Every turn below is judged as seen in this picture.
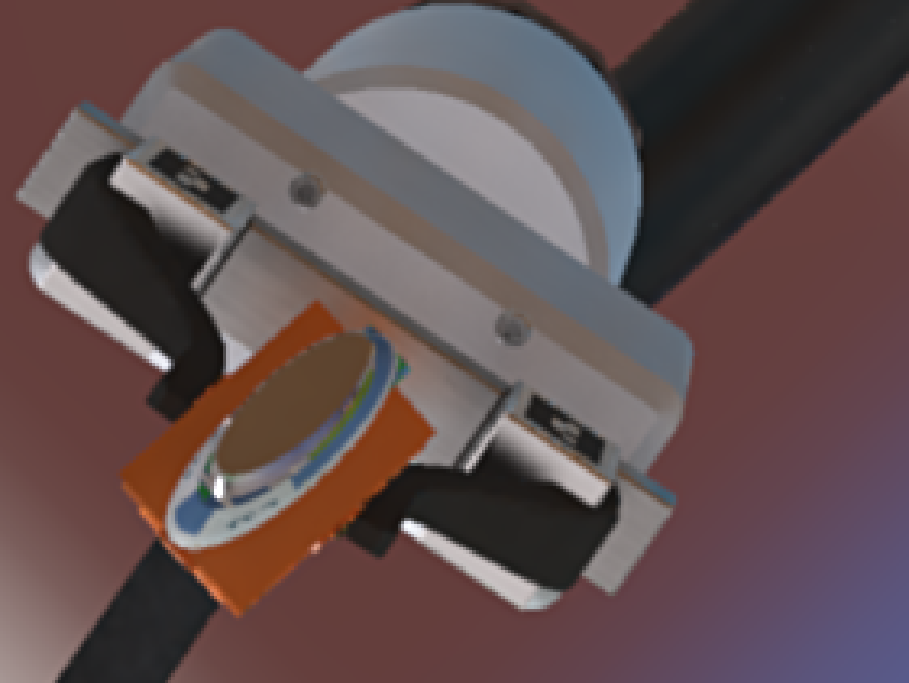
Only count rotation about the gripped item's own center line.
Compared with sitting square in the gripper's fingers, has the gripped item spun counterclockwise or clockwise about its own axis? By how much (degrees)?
Clockwise, 14 degrees
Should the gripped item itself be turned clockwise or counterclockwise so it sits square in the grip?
Counterclockwise
